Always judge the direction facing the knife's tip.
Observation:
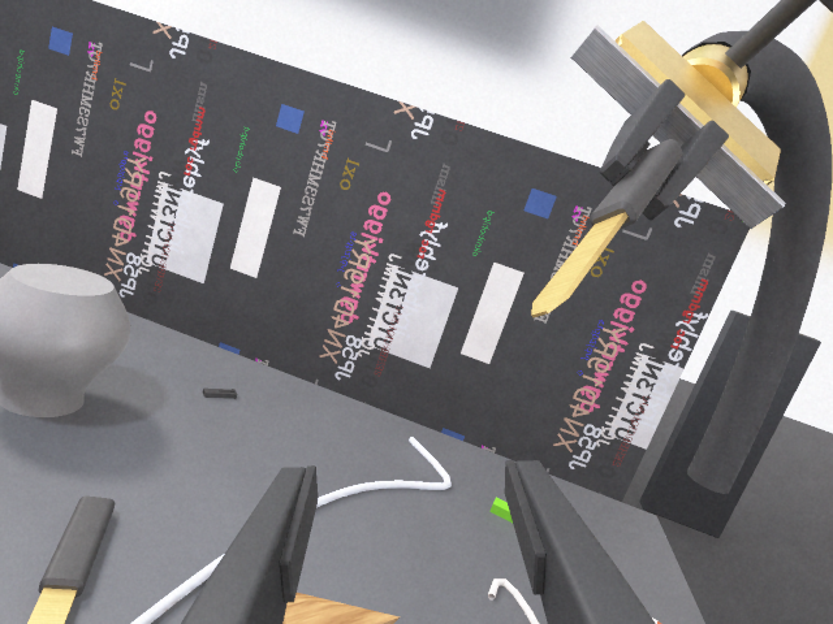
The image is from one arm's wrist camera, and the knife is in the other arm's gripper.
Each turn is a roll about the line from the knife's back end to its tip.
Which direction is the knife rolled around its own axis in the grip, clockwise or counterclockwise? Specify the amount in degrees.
Clockwise, 17°
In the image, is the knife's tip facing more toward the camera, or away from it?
Toward
